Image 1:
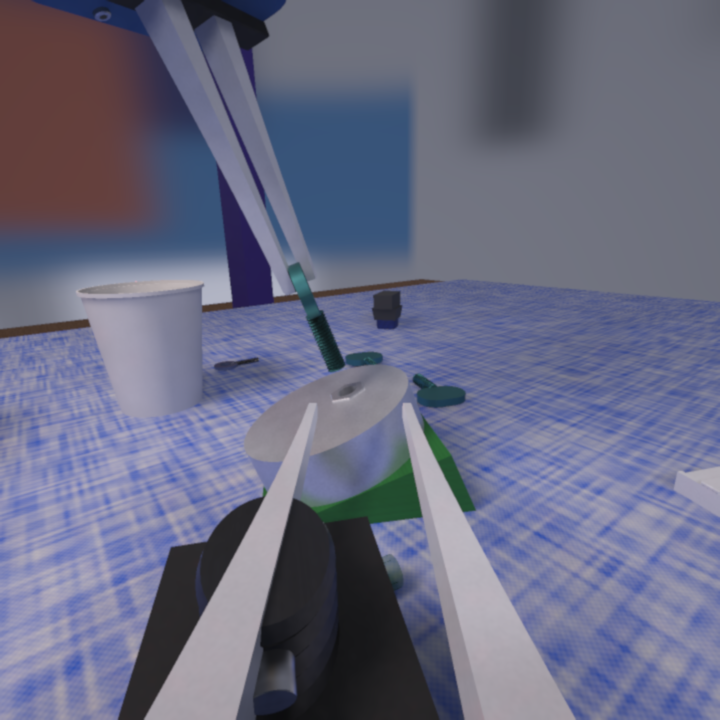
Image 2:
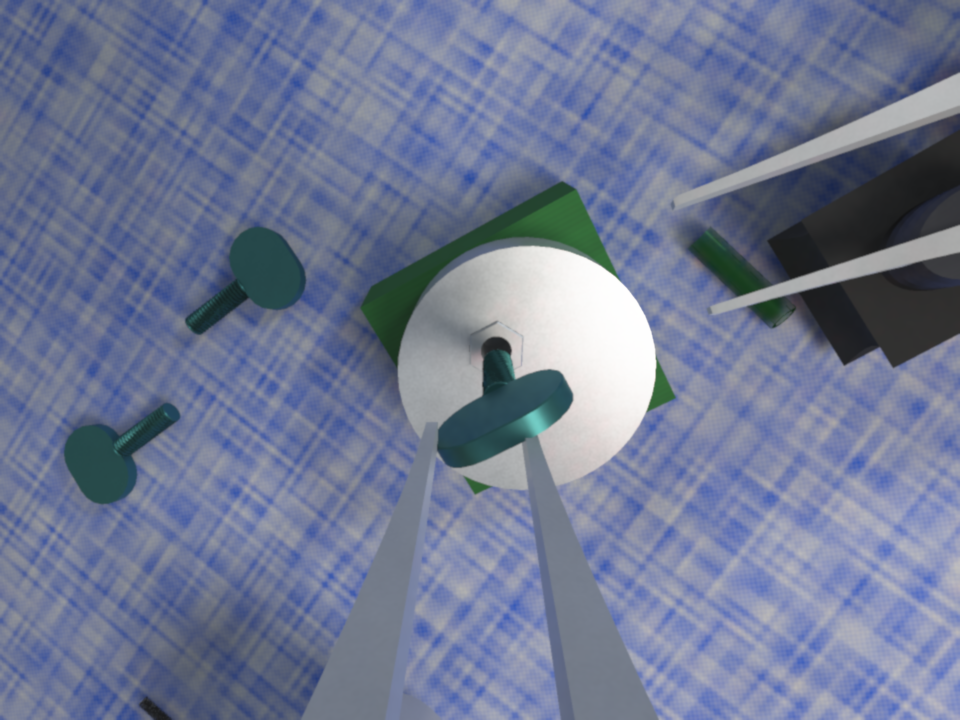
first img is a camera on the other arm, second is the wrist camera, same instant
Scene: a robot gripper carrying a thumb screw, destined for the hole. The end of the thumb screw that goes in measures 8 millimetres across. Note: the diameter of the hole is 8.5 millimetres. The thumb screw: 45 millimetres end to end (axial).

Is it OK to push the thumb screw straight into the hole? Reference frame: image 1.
Yes. It's lined up and straight, so slide it straight in.
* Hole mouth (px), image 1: [346, 390]
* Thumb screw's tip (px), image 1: [337, 368]
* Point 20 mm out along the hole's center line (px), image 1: [329, 348]
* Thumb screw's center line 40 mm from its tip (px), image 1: [298, 276]
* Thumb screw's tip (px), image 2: [497, 363]
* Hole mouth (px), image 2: [496, 351]
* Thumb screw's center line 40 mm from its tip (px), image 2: [502, 427]
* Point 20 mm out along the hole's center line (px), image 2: [498, 375]
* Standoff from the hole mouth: 11 mm
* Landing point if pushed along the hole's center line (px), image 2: [496, 351]
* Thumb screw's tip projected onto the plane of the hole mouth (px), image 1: [346, 390]
